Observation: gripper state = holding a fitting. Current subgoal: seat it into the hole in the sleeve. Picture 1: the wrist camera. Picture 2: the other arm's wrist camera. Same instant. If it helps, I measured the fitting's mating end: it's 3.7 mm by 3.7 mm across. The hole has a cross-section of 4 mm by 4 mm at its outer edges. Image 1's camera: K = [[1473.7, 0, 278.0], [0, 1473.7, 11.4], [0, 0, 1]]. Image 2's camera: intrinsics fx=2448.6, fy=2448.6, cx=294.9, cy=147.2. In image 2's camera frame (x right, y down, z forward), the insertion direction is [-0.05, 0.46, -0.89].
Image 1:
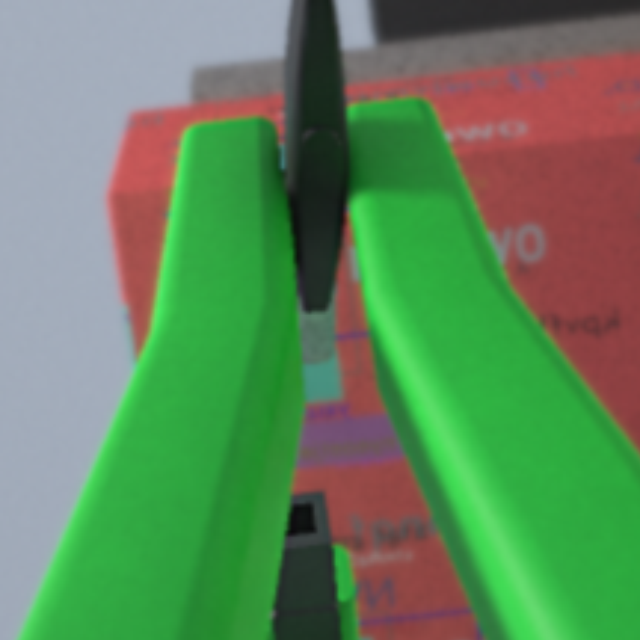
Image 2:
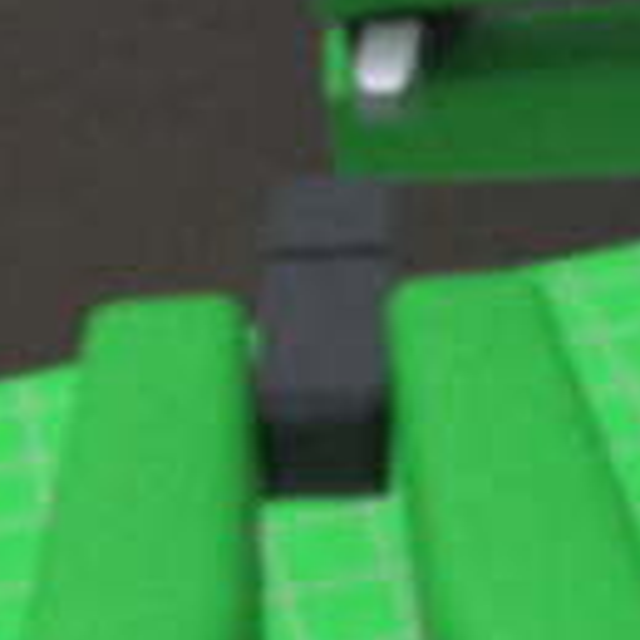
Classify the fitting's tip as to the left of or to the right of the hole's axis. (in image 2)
Right

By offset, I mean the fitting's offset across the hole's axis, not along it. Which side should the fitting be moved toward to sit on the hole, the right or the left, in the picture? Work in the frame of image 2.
left
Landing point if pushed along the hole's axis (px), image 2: (375, 271)

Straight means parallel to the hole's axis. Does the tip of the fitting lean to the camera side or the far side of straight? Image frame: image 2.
It leans to the camera side, by 3°.

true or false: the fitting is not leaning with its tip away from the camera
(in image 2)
true
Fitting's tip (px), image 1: (313, 355)
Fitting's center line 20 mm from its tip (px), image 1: (314, 181)
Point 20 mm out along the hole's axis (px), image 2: (347, 79)
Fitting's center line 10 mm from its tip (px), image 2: (395, 50)
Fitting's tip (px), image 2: (382, 104)
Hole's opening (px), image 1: (295, 519)
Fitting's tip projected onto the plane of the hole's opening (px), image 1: (329, 531)
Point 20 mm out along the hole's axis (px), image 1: (278, 365)

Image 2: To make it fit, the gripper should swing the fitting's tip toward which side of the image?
Right

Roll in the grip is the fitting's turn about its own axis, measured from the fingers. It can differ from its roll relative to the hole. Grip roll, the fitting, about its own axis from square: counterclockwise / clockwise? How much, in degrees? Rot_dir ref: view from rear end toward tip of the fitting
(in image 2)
1° counterclockwise
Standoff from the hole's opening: 22.6 mm
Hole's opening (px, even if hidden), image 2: (337, 226)

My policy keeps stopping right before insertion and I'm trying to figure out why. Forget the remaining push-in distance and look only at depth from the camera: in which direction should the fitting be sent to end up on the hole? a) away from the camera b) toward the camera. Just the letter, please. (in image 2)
b

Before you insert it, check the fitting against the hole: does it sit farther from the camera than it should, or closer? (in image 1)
Closer

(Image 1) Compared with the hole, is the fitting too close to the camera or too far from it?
Too close
